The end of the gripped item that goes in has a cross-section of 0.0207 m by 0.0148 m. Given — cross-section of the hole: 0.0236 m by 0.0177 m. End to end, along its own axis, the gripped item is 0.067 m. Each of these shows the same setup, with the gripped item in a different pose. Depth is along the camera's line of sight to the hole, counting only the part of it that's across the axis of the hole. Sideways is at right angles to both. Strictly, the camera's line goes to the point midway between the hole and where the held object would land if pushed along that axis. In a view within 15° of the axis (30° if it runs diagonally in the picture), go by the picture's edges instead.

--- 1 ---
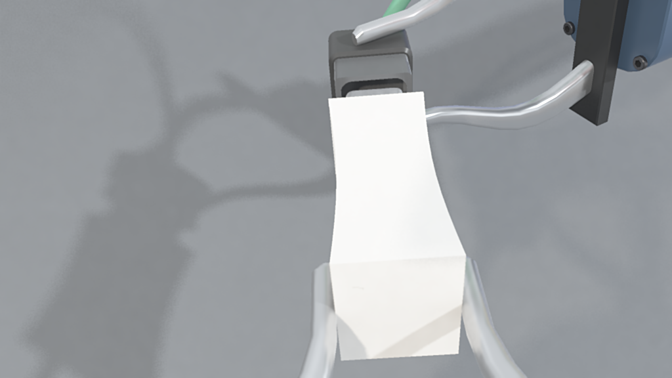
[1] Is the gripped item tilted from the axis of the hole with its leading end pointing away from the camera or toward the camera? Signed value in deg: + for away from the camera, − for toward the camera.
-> 0
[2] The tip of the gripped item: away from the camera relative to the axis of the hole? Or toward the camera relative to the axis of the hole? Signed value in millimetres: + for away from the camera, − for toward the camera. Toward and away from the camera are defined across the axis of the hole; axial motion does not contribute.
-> 0
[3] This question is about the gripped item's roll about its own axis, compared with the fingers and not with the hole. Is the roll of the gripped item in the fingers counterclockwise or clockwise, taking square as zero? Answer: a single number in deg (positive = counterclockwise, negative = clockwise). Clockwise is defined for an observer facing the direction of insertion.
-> 0
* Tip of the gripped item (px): (375, 121)

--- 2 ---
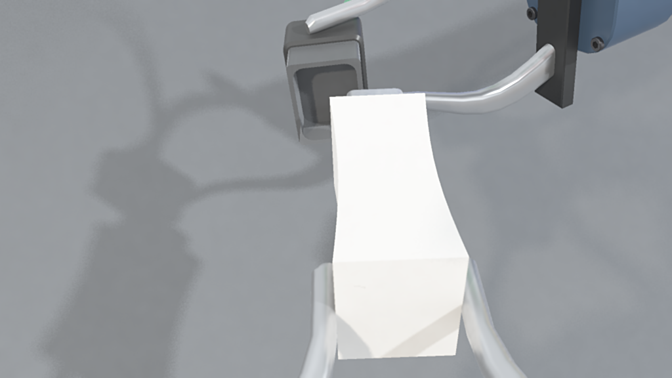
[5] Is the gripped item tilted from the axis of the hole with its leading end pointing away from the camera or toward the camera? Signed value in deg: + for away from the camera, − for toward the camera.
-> 0
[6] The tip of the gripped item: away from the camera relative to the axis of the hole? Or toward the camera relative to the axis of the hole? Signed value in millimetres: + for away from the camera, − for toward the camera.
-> 1
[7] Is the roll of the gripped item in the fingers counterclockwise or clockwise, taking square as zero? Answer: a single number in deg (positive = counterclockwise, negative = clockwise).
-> -2
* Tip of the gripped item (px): (374, 121)

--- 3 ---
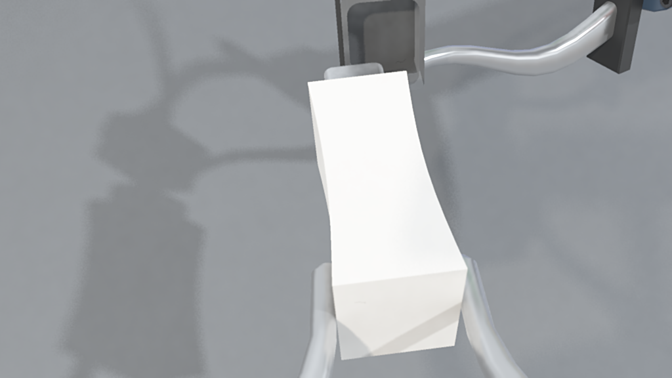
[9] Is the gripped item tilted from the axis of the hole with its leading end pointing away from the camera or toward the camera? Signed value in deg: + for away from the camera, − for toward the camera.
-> -9
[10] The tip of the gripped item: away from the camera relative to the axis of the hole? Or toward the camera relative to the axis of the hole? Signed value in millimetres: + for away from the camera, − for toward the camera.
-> 12
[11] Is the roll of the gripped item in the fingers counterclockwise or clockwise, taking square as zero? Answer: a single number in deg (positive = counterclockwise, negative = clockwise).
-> -1
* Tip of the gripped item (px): (354, 95)

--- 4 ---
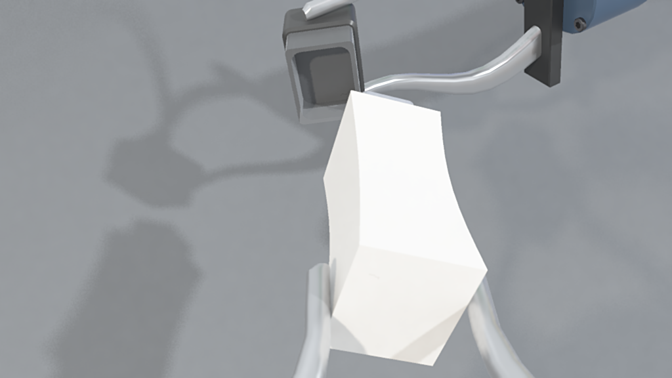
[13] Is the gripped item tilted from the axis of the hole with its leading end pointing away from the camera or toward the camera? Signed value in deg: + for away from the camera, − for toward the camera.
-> 3
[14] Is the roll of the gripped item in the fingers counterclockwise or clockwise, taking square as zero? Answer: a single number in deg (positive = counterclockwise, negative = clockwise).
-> -20
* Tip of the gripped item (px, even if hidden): (377, 126)

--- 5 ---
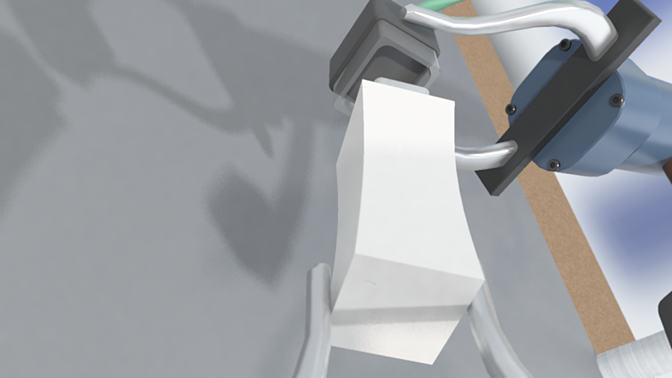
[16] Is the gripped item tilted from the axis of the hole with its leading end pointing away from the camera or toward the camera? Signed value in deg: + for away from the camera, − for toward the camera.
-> -2
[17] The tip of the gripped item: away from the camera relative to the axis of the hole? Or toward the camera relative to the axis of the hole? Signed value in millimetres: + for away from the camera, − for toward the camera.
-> 0
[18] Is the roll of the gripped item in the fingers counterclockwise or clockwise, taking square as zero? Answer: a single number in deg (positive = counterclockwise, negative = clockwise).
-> -18
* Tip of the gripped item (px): (391, 112)

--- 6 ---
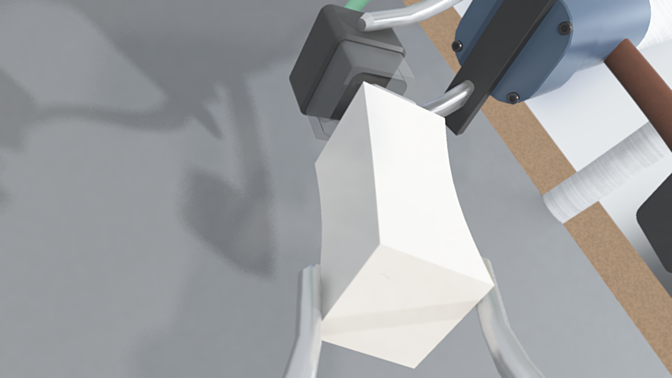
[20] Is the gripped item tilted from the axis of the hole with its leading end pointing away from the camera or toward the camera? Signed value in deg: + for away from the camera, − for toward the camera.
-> 17
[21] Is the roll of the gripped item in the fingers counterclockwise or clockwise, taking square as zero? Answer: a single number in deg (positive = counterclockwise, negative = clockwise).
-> -31
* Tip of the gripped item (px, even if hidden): (375, 121)

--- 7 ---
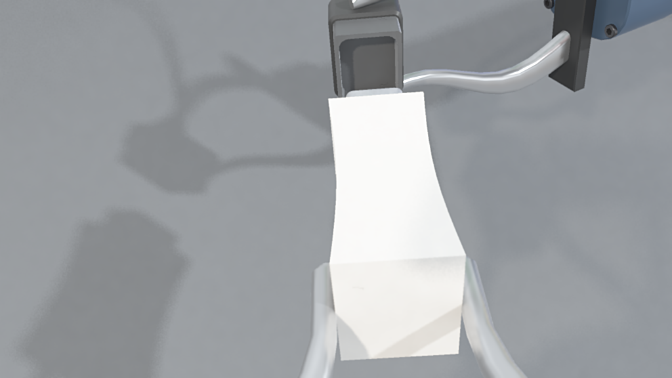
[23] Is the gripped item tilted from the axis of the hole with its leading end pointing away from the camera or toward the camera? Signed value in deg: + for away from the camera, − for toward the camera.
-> 0
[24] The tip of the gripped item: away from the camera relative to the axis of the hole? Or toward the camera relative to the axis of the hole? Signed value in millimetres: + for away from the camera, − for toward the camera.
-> 0
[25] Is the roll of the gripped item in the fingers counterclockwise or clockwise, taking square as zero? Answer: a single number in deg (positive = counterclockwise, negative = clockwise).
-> 0
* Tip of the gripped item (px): (375, 121)

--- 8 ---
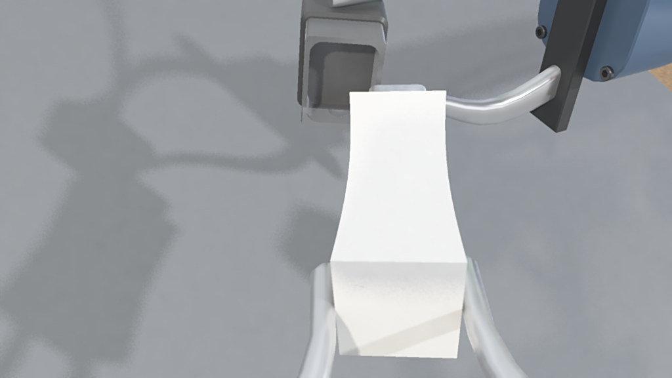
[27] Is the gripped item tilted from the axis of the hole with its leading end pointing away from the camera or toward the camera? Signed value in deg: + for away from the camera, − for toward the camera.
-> 0
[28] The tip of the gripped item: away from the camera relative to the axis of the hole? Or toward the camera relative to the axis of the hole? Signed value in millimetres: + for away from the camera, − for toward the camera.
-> 11
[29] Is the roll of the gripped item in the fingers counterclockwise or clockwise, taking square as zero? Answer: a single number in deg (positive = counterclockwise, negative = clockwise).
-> -1
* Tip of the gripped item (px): (397, 116)
